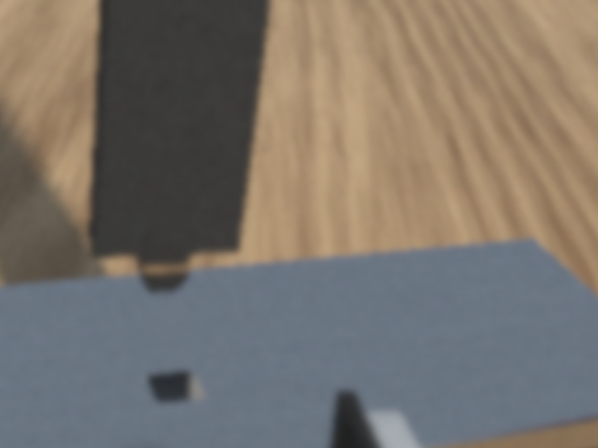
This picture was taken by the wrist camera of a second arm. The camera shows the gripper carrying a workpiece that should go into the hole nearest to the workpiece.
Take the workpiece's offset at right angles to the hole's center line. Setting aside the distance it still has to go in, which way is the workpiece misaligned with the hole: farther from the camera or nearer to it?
Farther

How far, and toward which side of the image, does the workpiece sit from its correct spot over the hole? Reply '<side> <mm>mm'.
left 2.3mm

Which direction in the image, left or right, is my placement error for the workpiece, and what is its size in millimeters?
Left, 2.3 mm

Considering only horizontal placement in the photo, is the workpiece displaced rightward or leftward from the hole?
It's displaced leftward.

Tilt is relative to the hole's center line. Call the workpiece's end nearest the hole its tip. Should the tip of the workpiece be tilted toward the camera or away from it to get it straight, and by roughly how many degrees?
Toward the camera, 6.0°

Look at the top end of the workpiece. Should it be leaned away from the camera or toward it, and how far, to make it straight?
Away from the camera, 6.0 degrees

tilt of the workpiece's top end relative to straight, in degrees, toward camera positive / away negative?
+6.0°
